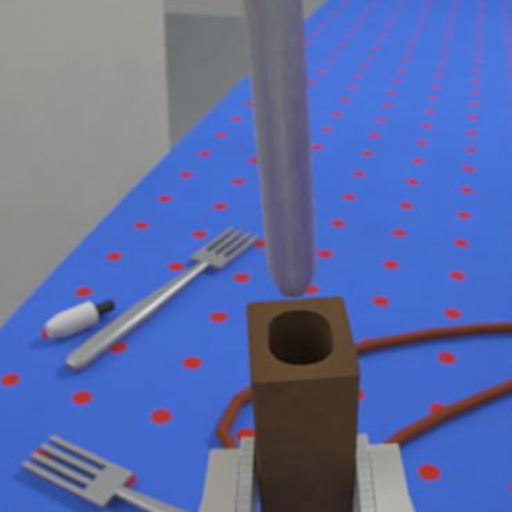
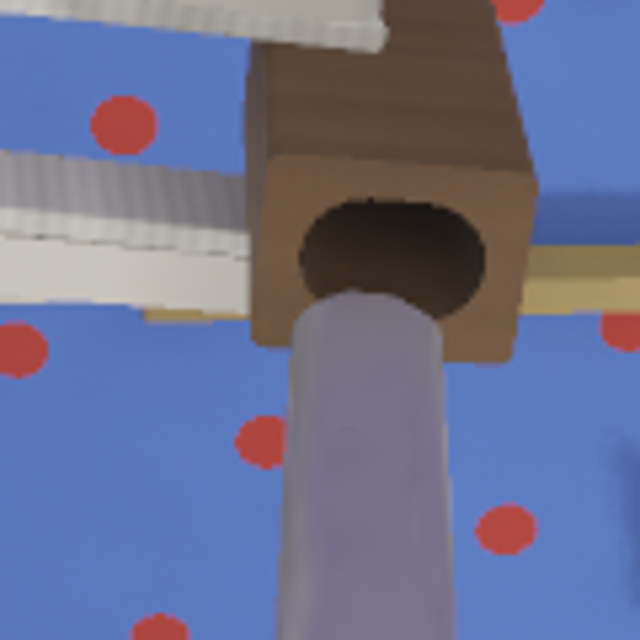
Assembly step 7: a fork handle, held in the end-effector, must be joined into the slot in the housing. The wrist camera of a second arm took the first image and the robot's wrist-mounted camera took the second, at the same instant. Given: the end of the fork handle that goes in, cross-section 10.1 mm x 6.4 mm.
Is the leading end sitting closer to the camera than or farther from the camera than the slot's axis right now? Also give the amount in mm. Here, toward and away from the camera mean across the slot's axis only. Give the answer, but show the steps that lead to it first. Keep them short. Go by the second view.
The second view: leading end at [366, 318], slot at [392, 261]
The first view: leading end at [292, 283], slot at [300, 336]
Let g be the gap along the axis, d the offset away from the second view's camera, and s the offset to the right in the second view
s ≈ -2.2 mm
In the second view it looks 3.6 mm out along the axis: 0.45 g + 0.89 d + 0.01 s = 3.6
In the first view it looks 7.2 mm out along the axis: 0.79 g + 0.18 d + 0.59 s = 7.2
Solving: g = 11.1 mm, d = -1.5 mm
Answer: closer, 1.5 mm
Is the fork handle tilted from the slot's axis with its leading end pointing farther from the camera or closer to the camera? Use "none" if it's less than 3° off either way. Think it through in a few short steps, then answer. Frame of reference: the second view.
If it were straight, the fork handle would be seen about 28° from end-on
It's seen about 26° from end-on
Its back end leans 28 - 26 = 2° closer to the camera, so its leading end points farther from the camera
Answer: none
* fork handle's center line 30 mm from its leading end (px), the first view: [277, 75]
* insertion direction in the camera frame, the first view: [0.06, 0.82, 0.58]
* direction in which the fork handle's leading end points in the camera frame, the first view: [0.09, 0.78, 0.62]
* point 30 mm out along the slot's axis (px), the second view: [420, 478]
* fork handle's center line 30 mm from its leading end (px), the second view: [366, 542]
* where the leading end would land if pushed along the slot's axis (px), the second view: [358, 245]
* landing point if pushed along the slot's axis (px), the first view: [294, 347]
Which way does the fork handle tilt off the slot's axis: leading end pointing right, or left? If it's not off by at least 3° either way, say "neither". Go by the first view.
neither
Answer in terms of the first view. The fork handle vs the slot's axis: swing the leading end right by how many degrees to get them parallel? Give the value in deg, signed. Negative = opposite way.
-1
